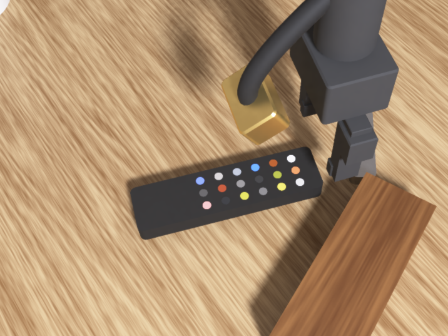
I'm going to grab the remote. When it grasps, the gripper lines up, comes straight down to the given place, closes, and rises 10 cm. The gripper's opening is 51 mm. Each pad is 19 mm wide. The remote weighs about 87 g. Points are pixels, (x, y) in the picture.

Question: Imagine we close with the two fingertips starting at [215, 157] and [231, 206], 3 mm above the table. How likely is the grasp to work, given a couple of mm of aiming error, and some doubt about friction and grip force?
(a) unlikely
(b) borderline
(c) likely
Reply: a
